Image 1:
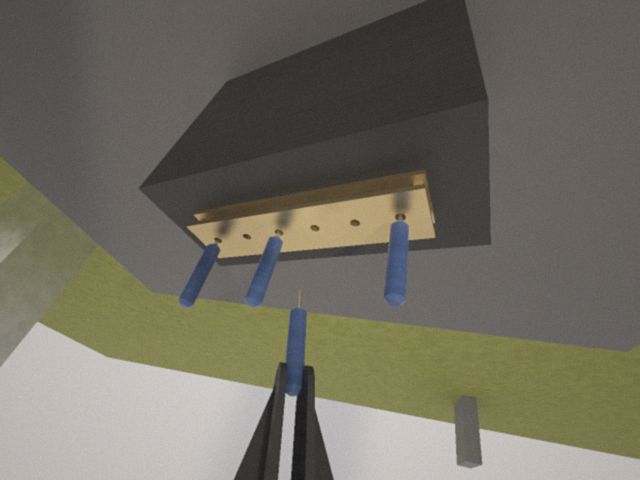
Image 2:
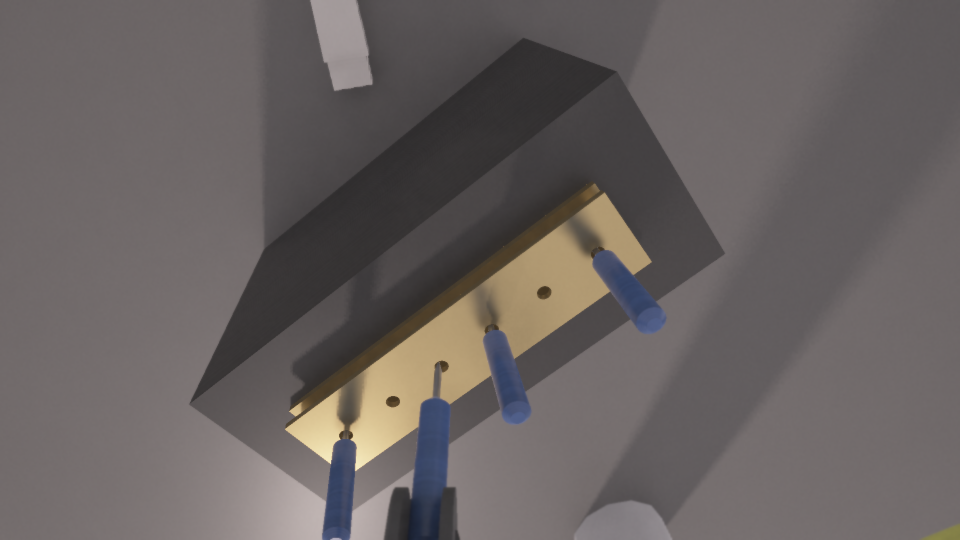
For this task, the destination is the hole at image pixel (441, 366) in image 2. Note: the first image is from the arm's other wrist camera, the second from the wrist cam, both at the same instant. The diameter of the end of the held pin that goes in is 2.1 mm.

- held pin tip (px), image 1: [300, 288]
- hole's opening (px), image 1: [314, 228]
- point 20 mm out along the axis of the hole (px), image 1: [305, 261]
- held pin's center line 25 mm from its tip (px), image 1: [296, 333]
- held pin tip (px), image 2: [438, 362]
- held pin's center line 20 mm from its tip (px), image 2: [434, 425]
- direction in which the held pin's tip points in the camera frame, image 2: [0.00, -0.65, 0.76]
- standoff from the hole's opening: 23.8 mm
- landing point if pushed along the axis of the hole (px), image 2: [432, 317]
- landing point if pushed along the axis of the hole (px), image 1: [311, 250]
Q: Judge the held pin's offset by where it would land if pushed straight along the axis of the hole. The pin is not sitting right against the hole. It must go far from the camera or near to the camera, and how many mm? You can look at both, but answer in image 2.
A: Far from the camera, by 18.9 mm.
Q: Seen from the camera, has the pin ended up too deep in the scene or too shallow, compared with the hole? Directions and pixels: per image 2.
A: Too shallow
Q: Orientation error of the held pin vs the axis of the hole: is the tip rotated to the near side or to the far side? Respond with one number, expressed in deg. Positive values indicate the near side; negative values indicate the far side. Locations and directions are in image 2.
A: 14
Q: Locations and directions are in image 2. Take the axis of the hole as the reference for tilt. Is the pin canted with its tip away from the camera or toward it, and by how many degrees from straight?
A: Tip toward the camera, 14°
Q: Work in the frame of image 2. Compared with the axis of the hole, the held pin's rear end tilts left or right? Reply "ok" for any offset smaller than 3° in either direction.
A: left
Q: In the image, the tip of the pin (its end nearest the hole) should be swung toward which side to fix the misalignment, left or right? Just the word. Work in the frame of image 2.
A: left
